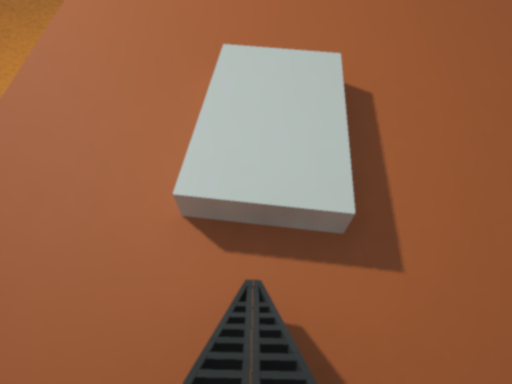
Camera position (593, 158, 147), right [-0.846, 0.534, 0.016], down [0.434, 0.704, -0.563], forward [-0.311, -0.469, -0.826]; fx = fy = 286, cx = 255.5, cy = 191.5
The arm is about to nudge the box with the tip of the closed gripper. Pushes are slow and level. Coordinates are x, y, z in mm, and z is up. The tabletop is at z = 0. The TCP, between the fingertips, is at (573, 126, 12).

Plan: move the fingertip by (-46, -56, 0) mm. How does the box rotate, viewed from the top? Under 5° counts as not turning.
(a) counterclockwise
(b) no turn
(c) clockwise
b

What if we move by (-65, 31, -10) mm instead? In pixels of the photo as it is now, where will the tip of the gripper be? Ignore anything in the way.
(394, 278)

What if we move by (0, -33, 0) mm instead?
(219, 234)

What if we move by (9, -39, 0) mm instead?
(197, 232)

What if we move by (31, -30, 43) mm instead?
(134, 228)
